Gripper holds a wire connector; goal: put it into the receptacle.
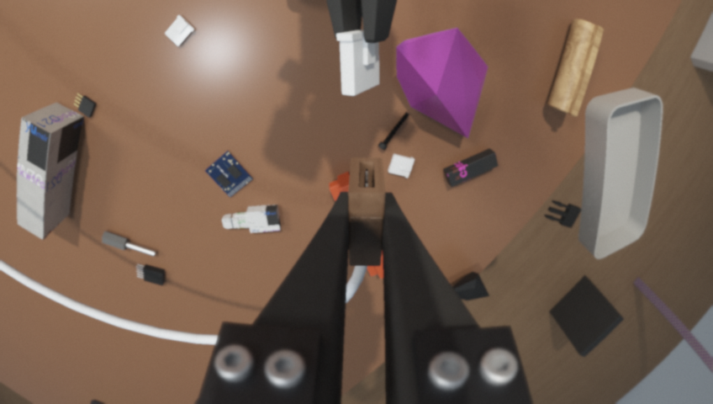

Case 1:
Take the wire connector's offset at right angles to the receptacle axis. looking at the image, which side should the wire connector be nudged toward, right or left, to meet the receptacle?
right
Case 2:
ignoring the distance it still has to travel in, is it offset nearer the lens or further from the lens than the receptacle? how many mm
further from the lens, 13.4 mm
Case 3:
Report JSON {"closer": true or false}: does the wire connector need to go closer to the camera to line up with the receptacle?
{"closer": true}
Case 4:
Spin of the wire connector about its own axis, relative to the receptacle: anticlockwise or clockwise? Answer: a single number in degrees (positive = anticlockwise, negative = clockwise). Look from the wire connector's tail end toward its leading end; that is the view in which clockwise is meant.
-28
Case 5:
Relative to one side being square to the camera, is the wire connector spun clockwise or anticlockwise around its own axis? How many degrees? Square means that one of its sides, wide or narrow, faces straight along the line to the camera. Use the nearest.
29° clockwise
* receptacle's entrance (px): (366, 173)
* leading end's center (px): (361, 89)
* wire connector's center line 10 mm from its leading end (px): (360, 58)
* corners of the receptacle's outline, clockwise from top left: (359, 161), (373, 161), (375, 187), (358, 187)
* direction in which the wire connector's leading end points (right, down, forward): [0.03, 0.84, 0.54]
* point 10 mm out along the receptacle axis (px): (367, 144)
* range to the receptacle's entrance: 10.8 cm
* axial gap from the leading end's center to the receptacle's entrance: 23.6 mm
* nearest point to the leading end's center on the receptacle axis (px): (368, 100)
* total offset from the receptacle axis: 13.6 mm
